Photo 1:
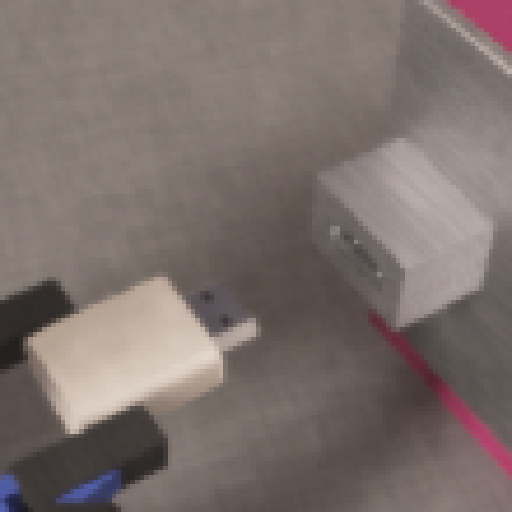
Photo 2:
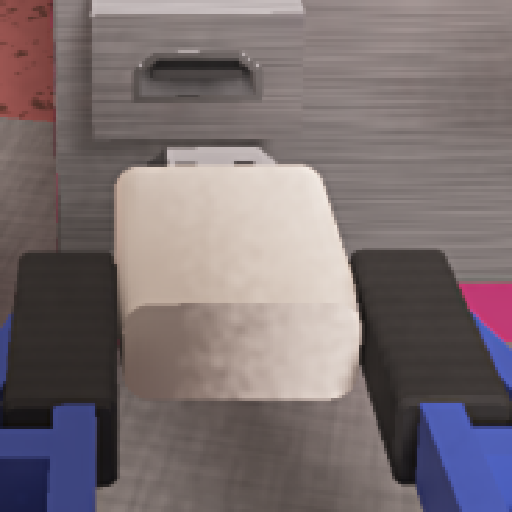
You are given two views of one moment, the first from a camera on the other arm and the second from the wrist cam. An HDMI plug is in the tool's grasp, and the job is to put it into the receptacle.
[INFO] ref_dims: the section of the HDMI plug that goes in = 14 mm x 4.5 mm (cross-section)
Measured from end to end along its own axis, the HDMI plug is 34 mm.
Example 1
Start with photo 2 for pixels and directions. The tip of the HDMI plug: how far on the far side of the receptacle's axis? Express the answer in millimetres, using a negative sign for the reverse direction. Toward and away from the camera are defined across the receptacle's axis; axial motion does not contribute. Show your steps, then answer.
Photo 2: tip at (211, 165), receptacle at (197, 77)
Photo 1: tip at (238, 307), receptacle at (354, 252)
Let g be the gap along the axis, d the offset away from photo 2's camera, and s the offset to the right in photo 2
s ≈ 0.0 mm
In photo 2 it looks 9.6 mm out along the axis: 0.4 g + 0.92 d = 9.6
In photo 1 it looks 21.8 mm out along the axis: 0.89 g + 0.33 d - 0.31 s = 21.8
Solving: g = 24.6 mm, d = -0.3 mm
So: -0.3
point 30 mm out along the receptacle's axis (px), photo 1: (210, 321)
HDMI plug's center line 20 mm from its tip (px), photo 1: (133, 356)
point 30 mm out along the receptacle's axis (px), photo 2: (215, 191)
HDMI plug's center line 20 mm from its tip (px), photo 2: (227, 263)
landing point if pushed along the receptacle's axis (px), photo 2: (197, 76)
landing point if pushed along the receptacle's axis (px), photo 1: (354, 252)
